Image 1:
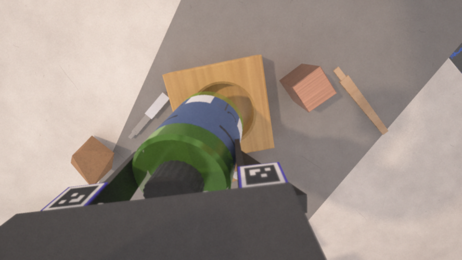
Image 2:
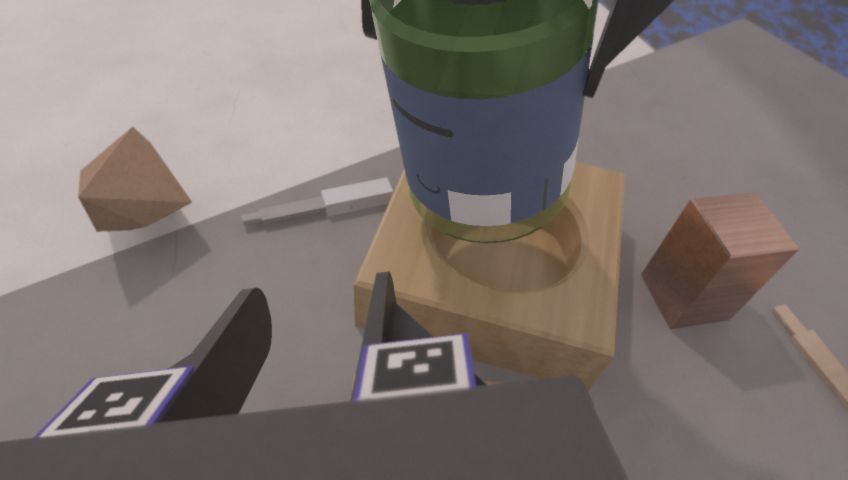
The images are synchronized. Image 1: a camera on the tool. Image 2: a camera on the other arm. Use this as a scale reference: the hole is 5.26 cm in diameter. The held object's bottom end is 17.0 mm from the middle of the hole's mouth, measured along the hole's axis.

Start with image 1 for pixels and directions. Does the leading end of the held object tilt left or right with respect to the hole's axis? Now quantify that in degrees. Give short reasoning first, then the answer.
Leading end at (210, 122)
50 mm back along its center line: (191, 159)
If it were straight, that would be at (203, 149)
The difference has a component of 11.0 px left
At about 1.77 px/mm, that's 11.0 / 1.77 = 6.2 mm
Its tail end leans asin(6.2 / 50) = 7° that way, so its leading end points right
=> 7 degrees right
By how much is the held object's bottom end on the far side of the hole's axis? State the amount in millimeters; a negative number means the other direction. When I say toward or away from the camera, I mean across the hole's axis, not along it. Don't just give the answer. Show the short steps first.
Image 1: leading end at (210, 122), hole at (223, 115)
Image 2: leading end at (488, 181), hole at (507, 224)
Let g be the gap along the axis, d the offset away from image 1's camera, and s the offset to the right in image 1
s ≈ -9.0 mm
In image 1 it looks 6.7 mm out along the axis: 0.27 g + 0.96 d + 0.09 s = 6.7
In image 2 it looks 11.6 mm out along the axis: 0.68 g - 0.7 d - 0.24 s = 11.6
Solving: g = 17.0 mm, d = 3.0 mm
=> 3.0
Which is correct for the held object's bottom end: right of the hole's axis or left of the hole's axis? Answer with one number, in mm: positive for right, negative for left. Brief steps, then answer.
Leading end at (210, 122), hole at (223, 115)
Gap along the axis ≈ 17.0 mm
Pushed straight in, it lands at (212, 116)
Its miss has a component of 10.7 px left
Scale that way ≈ 1.18 px/mm
Offset = 10.7 / 1.18 = 9.1 mm
=> -9.1
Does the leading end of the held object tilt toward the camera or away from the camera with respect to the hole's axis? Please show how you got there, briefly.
Leading end at (210, 122)
50 mm back along its center line: (191, 159)
If it were straight, that would be at (203, 149)
The difference has a component of 12.6 px away from the camera
At about 1.59 px/mm, that's 12.6 / 1.59 = 7.9 mm
Its tail end leans asin(7.9 / 50) = 9° that way, so its leading end points toward the camera
=> toward
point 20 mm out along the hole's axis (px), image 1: (222, 122)
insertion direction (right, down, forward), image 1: [-0.01, -0.33, 0.94]
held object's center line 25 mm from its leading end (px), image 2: (486, 122)
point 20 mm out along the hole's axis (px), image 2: (519, 183)
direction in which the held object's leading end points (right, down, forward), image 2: [0.11, 0.58, 0.81]
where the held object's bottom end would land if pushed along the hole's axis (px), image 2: (480, 216)
